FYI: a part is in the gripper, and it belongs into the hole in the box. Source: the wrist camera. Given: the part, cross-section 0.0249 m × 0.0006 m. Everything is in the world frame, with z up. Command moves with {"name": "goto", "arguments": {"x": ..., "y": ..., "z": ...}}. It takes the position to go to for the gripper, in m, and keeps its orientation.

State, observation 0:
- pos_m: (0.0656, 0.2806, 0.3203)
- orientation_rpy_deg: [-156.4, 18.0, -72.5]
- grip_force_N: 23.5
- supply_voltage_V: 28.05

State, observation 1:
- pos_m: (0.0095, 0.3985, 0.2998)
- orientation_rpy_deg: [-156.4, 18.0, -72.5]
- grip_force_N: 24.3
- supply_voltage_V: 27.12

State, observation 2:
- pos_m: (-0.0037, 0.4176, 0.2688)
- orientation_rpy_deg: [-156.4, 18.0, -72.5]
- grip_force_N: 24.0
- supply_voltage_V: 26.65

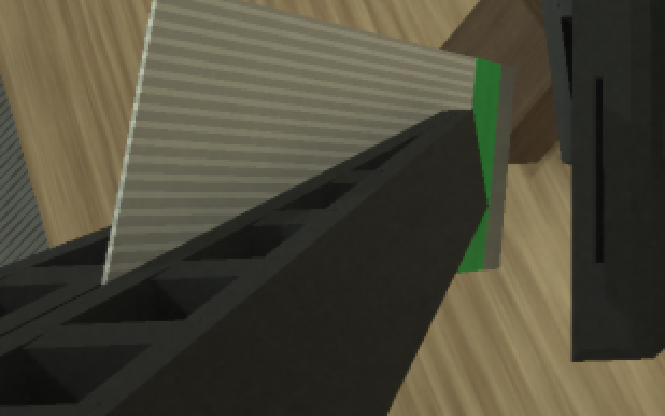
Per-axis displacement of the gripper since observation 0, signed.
(-0.0693, 0.1370, -0.0515)
